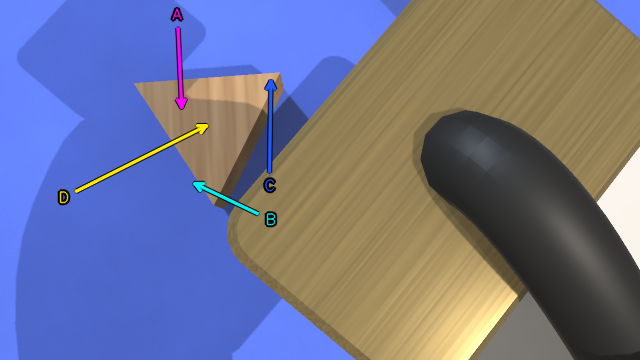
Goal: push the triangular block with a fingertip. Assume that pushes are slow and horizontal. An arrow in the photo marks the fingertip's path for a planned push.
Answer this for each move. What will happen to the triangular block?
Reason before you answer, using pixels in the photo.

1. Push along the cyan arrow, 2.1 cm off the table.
Center of mass: (214, 125)
Path: (257, 213) to (194, 183)
Looking along the push, its line passes 2.9 cm left of the center of mass.
Pushing on the left turns it clockwise.
Answer: It slides, and turns clockwise by about 20° (seen from above).
